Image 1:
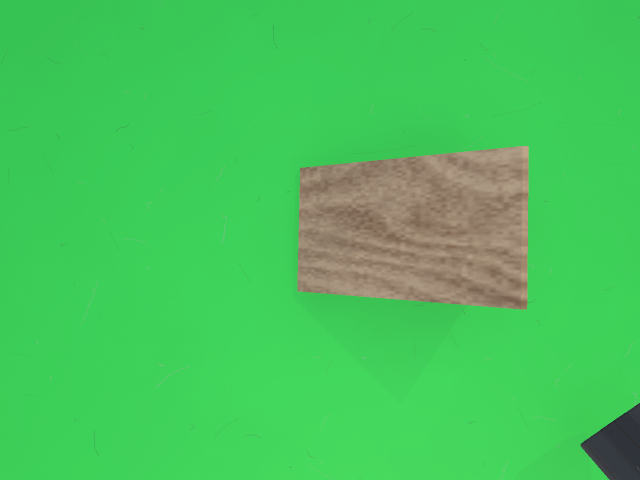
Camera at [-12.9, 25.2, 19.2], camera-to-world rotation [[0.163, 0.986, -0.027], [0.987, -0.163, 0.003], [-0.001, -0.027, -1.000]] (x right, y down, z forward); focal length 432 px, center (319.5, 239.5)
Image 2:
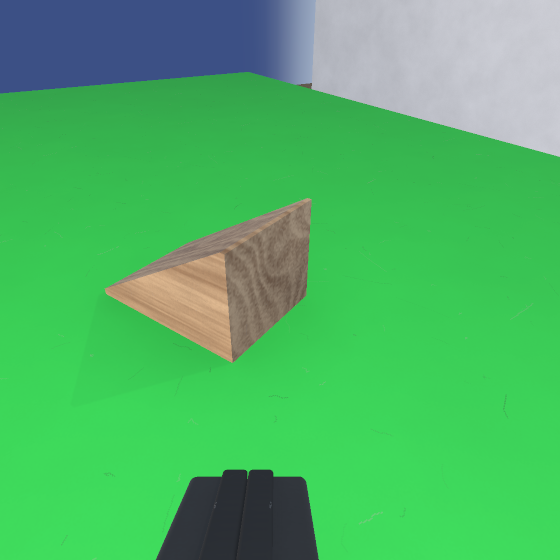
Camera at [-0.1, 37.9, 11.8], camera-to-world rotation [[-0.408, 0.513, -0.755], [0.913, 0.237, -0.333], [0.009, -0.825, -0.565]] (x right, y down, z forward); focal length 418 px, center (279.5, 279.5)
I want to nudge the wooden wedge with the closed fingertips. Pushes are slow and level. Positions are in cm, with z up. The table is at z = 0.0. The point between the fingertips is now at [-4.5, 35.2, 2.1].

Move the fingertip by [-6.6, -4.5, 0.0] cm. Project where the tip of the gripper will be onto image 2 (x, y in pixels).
[224, 297]

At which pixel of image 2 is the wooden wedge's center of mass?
[222, 273]

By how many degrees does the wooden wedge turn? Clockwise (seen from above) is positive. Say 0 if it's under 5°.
0
